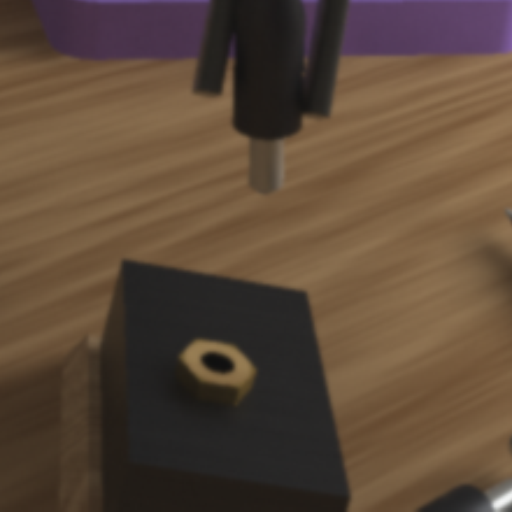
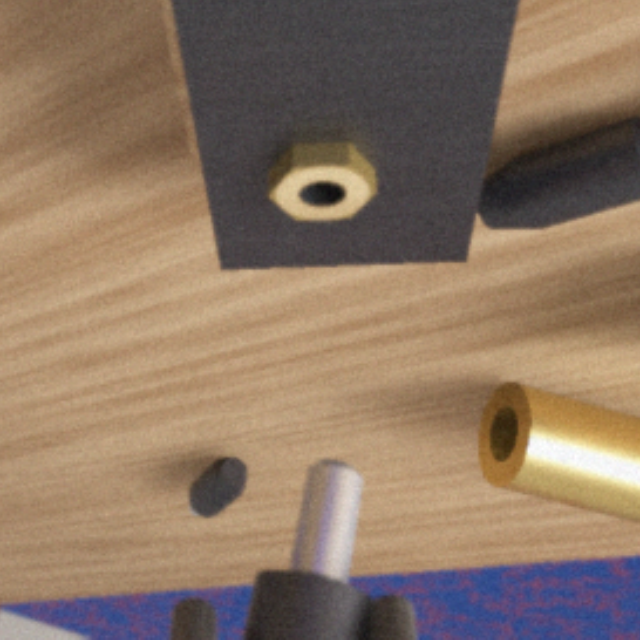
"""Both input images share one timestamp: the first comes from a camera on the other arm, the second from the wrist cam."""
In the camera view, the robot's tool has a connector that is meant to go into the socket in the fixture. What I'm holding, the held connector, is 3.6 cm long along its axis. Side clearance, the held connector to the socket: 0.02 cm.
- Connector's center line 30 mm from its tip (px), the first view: [270, 9]
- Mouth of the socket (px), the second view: [322, 194]

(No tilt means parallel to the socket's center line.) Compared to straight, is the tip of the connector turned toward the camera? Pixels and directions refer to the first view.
No

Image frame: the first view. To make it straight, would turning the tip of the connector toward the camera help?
Yes
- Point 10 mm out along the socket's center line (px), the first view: [232, 308]
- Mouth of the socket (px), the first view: [217, 362]
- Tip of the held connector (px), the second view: [336, 466]
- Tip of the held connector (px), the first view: [265, 187]
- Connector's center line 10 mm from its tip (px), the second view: [317, 578]

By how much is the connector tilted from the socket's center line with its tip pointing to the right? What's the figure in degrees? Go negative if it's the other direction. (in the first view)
+13
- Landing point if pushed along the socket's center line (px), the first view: [217, 362]

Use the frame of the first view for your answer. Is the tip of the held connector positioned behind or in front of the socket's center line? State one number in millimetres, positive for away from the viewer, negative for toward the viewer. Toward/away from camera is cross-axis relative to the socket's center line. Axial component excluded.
0.0
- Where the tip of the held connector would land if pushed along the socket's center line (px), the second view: [321, 193]
